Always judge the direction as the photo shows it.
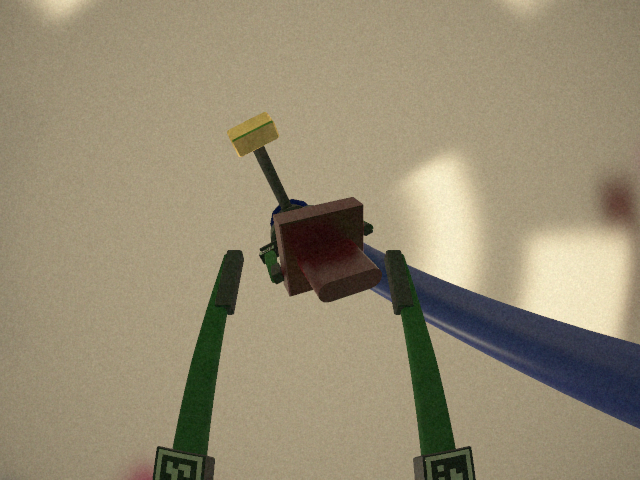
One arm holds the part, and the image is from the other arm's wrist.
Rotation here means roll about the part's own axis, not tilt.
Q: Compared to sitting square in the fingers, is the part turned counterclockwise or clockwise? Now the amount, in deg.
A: clockwise, 17.9°

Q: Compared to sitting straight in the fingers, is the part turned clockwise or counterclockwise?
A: clockwise
